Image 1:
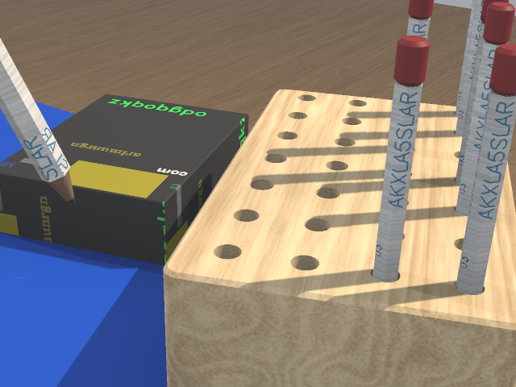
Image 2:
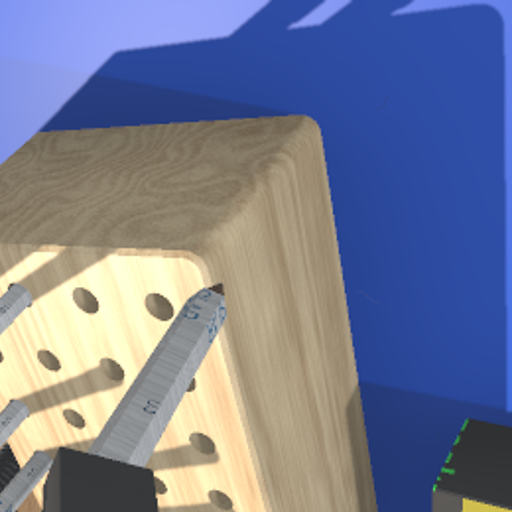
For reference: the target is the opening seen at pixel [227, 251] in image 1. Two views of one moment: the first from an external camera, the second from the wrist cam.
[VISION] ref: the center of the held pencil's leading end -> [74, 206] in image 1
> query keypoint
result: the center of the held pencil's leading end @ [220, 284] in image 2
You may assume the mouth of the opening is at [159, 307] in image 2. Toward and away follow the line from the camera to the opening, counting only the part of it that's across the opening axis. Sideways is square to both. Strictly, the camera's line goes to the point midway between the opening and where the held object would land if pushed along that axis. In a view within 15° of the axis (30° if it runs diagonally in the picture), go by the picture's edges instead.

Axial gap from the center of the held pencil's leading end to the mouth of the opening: 22 mm

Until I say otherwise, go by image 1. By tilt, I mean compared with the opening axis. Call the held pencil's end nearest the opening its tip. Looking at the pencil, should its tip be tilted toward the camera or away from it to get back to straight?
toward
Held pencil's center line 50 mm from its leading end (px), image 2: [139, 419]
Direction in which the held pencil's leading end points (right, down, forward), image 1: [0.30, 0.78, 0.56]
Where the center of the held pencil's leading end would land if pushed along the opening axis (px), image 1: [81, 278]
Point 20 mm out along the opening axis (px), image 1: [228, 188]
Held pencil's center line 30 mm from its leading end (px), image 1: [18, 106]

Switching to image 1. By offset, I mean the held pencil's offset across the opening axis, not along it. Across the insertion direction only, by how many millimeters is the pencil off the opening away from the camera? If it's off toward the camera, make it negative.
-10 mm

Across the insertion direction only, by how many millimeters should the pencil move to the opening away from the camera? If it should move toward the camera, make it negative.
+10 mm
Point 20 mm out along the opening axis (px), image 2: [115, 359]
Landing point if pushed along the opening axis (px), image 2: [271, 220]
